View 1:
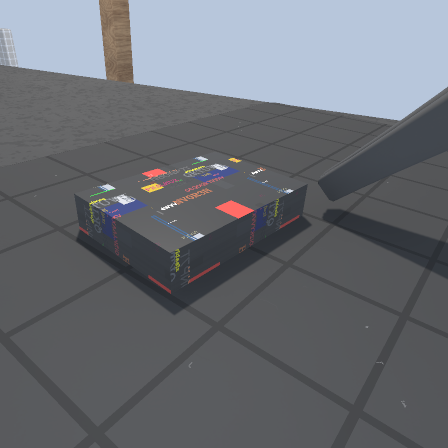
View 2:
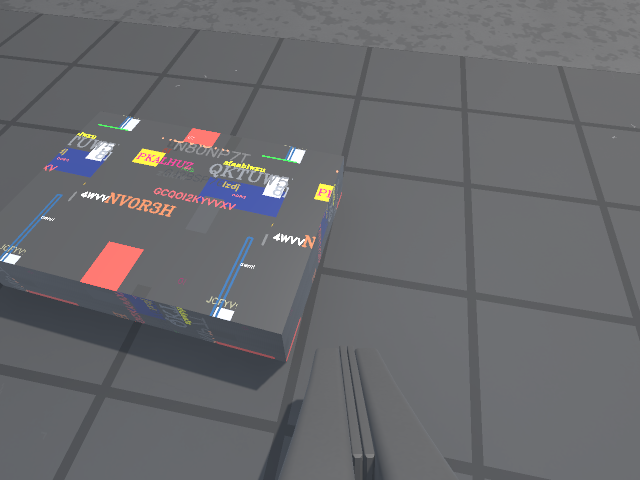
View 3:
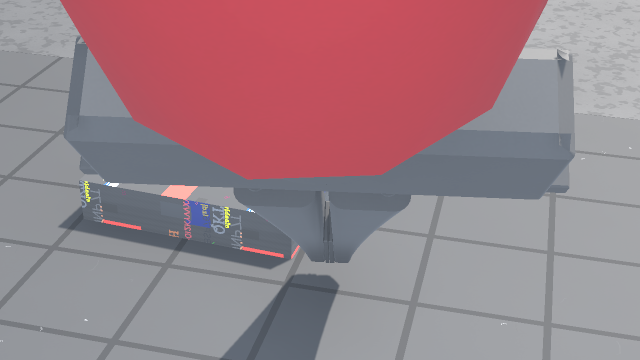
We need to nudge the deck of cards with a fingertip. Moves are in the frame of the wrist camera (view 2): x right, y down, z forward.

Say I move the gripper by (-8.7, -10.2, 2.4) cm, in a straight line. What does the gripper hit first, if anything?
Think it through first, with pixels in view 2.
Path of the gripper's tip: (346, 373) to (55, 12)
Height above the table: 1.2 cm to 5.5 cm
After 1.3 cm, a finger hits the deck of cards at (282, 328).
Answer: The deck of cards
